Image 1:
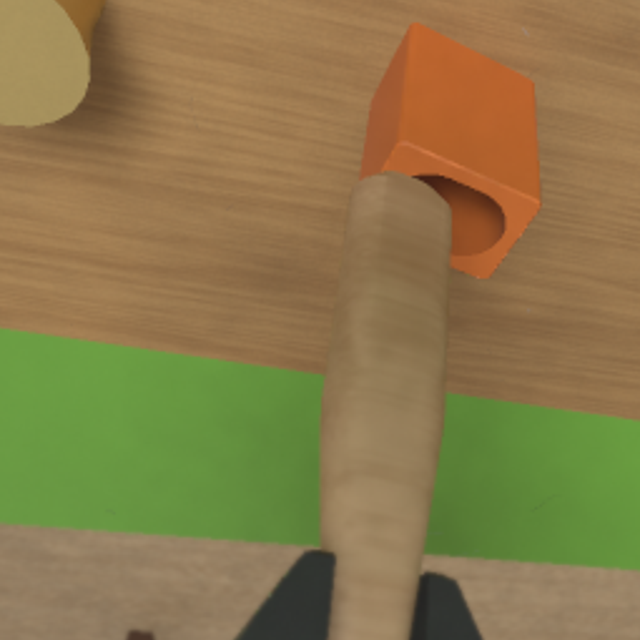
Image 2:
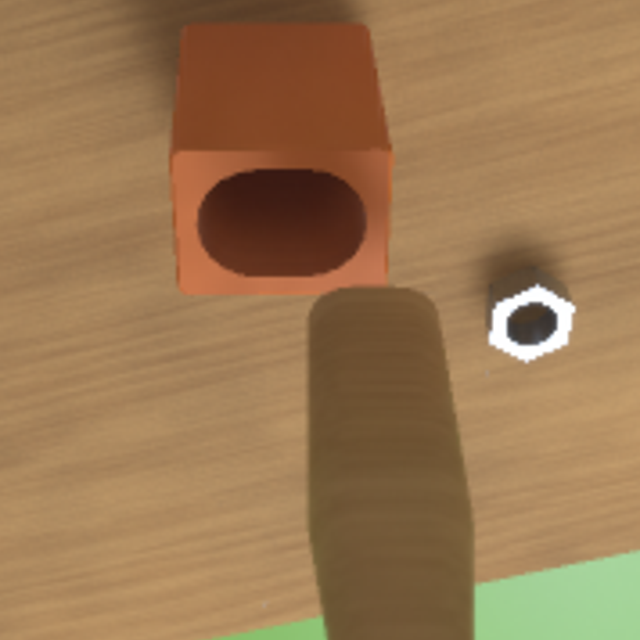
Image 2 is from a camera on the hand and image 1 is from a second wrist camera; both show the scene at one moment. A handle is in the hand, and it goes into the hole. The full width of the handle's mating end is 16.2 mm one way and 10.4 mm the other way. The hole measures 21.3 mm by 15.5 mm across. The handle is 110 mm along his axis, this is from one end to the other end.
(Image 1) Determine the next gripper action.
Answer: Tilt the handle's tail end 4.6 deg to the near side, pivoting on its leading end. Move the handle 7 mm right and 11 mm to the far side. Then push it straight in.
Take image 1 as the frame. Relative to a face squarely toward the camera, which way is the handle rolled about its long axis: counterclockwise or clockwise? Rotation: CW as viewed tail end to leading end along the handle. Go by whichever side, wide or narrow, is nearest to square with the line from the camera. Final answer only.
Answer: clockwise
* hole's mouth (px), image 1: [446, 216]
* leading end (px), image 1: [403, 190]
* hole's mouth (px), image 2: [282, 224]
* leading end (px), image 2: [372, 308]
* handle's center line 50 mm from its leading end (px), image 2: [395, 580]
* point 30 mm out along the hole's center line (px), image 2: [288, 369]
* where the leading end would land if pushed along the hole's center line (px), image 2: [367, 274]
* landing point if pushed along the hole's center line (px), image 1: [406, 160]
